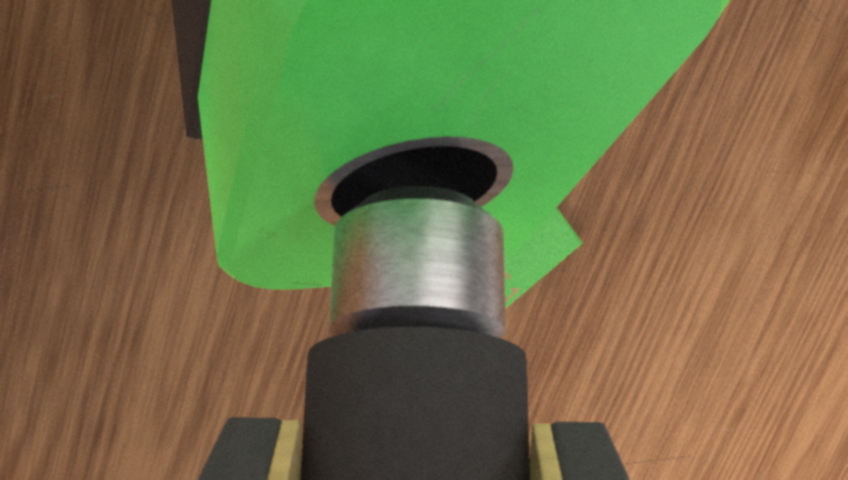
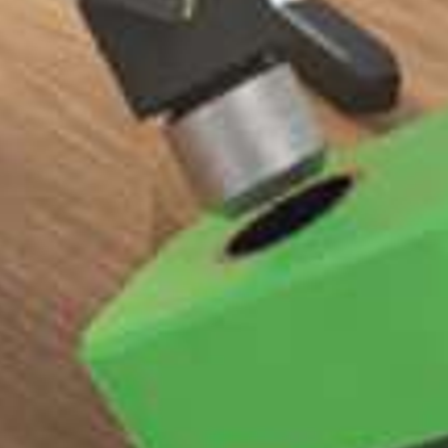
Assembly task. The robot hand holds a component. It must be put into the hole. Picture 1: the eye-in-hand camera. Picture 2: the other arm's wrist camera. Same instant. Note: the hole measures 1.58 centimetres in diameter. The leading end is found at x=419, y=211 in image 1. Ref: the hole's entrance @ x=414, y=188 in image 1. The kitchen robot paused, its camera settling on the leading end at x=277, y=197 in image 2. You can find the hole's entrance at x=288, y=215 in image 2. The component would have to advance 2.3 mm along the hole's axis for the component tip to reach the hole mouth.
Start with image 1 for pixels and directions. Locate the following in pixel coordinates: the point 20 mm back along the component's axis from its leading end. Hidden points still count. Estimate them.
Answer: x=416, y=428
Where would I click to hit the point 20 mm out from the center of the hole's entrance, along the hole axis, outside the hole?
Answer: x=458, y=396
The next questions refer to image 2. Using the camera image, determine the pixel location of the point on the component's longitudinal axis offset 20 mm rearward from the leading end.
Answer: x=188, y=30
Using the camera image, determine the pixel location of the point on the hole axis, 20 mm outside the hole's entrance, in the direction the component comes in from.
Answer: x=192, y=53
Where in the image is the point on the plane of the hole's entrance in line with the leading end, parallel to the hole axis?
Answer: x=288, y=215
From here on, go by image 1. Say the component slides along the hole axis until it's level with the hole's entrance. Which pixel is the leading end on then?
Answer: x=414, y=188
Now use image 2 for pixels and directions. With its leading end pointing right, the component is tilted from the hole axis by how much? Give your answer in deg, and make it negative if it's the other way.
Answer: -2
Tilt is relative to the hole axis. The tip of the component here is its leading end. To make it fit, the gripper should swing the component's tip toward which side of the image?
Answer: Right
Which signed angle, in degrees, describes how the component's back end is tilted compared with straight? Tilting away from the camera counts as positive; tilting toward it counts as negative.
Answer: +11°
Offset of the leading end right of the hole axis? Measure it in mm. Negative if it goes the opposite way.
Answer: 0.0
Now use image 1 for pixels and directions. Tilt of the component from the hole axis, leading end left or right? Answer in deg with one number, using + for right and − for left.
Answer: 12
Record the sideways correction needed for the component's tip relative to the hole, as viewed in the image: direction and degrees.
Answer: Left, 12°
